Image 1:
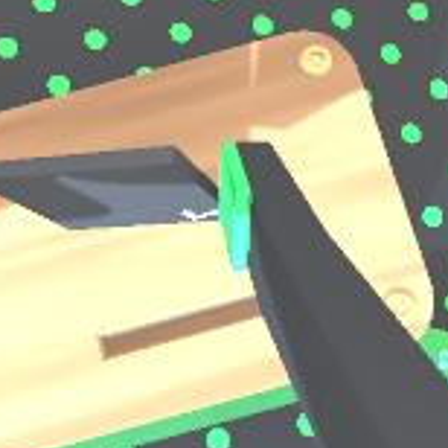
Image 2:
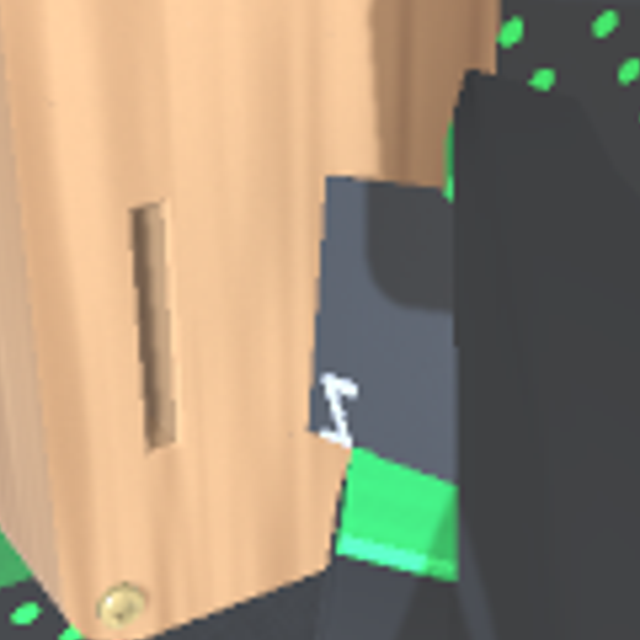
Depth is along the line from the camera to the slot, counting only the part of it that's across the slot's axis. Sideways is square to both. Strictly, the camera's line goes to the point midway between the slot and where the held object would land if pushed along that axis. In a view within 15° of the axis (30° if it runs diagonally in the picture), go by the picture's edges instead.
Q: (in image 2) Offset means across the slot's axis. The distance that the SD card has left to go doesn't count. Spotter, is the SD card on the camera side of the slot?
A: No
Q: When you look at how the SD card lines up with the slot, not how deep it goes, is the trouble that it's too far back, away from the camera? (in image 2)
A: Yes
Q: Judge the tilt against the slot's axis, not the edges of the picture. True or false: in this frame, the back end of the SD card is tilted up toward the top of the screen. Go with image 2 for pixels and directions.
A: True
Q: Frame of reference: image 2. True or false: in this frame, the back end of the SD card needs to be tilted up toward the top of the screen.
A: False
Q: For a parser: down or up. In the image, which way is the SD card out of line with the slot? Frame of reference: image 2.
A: up
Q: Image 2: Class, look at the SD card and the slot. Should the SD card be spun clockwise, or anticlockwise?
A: anticlockwise
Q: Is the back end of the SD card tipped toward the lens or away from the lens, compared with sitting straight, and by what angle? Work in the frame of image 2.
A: Toward the lens, 9°
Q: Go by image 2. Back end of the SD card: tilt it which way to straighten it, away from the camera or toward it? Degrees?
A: Away from the camera, 9°
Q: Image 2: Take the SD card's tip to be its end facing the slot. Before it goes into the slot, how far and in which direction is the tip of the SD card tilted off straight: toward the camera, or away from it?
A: 9° away from the camera
